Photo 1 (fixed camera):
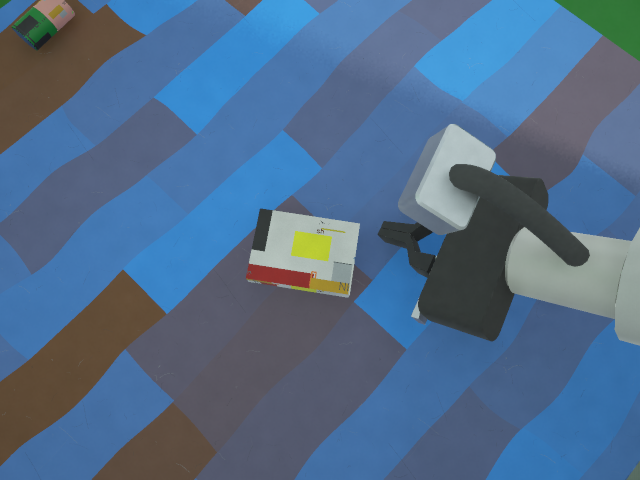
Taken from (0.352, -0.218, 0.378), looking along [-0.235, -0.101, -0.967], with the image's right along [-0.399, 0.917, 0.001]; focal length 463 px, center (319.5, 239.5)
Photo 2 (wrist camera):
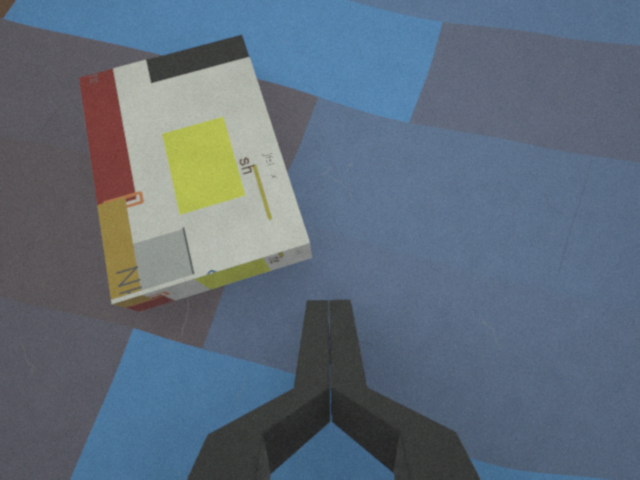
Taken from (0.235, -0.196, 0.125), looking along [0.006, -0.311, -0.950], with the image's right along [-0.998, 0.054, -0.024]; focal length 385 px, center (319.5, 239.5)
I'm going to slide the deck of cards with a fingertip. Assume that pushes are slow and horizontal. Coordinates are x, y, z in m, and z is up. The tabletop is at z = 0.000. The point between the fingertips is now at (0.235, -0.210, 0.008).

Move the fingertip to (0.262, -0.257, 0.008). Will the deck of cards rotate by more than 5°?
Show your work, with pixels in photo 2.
The push goes from (328, 317) to (240, 179).
In photo 2, it goes mostly up.
The center of mass is at (193, 165).
The push's line passes right of the center of mass.
Pushing up, right of the center of mass, turns it counterclockwise.
Answer: Yes.
